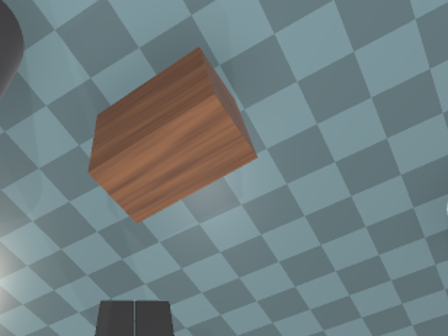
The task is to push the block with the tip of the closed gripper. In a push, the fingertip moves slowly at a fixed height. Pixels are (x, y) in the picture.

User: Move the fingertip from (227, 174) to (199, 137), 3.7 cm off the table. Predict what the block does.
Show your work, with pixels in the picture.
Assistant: In the picture, it goes mostly up.
The center of mass is at (168, 133).
The push's line passes right of the center of mass.
Pushing up, right of the center of mass, turns it counterclockwise.
Answer: It slides, and turns counterclockwise by about 25° (seen from above).
